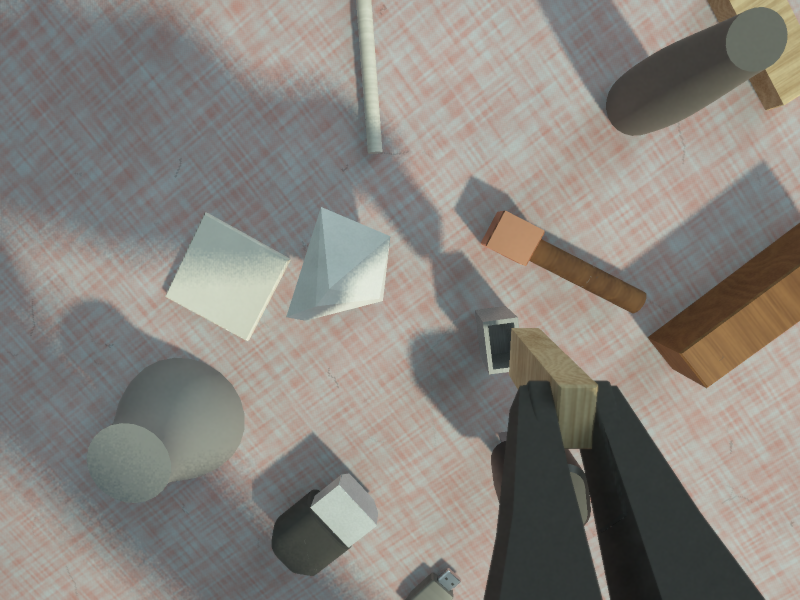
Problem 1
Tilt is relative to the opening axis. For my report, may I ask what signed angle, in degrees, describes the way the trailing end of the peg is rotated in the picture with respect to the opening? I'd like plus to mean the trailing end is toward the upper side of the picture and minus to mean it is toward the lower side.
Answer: -3.3°
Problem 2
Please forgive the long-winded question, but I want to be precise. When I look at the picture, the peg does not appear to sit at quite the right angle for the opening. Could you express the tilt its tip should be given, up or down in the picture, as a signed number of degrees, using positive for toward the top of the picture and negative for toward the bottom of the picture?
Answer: -3.3°
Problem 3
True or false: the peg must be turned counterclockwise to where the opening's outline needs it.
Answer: True
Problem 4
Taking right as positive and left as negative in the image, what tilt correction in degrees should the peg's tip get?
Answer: 1.8°
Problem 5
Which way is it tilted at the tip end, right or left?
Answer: left
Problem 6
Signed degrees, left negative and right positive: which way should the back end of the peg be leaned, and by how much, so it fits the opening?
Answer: -1.8°
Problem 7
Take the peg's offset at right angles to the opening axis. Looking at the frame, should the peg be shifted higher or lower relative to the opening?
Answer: Lower
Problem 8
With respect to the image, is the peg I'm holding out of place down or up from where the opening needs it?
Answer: up
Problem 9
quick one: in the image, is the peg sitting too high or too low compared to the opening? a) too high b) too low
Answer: a
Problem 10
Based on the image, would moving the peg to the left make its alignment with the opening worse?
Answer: No
